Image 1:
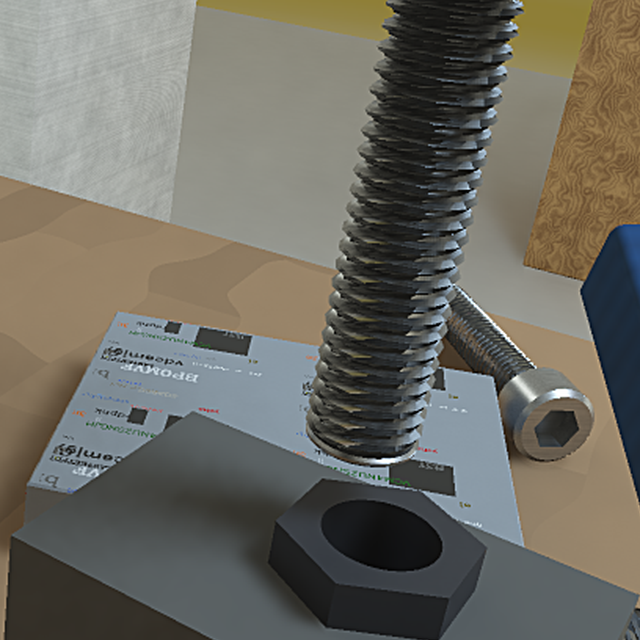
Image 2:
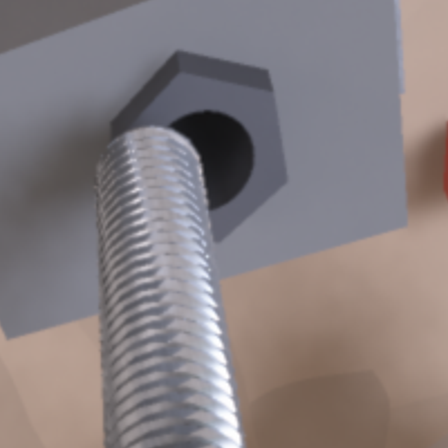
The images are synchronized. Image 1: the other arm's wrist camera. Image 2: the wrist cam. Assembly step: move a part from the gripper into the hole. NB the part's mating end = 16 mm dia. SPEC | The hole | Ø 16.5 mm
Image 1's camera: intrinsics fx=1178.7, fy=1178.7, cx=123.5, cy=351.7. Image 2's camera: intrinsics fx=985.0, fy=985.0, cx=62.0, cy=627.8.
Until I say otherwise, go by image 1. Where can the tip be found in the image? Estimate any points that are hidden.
[360, 439]

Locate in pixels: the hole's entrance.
[381, 534]

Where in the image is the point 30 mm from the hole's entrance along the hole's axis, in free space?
[428, 335]

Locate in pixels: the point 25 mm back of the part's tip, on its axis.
[396, 273]

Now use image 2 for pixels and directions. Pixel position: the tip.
[147, 177]

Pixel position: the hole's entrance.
[201, 163]

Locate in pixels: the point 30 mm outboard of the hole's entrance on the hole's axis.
[219, 277]

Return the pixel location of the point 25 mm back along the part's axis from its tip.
[157, 277]

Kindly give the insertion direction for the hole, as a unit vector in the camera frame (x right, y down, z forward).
[0.00, -0.80, 0.60]

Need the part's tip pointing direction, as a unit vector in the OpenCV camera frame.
[0.00, -0.80, 0.60]

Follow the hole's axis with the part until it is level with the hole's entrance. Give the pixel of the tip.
[144, 144]

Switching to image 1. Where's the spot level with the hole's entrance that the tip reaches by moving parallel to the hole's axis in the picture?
[348, 495]

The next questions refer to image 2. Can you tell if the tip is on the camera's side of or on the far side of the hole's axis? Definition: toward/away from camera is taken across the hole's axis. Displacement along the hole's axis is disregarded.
Camera's side

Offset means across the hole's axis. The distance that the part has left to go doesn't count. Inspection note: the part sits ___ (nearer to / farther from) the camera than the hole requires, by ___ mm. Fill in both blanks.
Nearer to, 4.8 mm

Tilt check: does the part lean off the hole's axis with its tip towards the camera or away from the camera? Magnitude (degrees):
0°
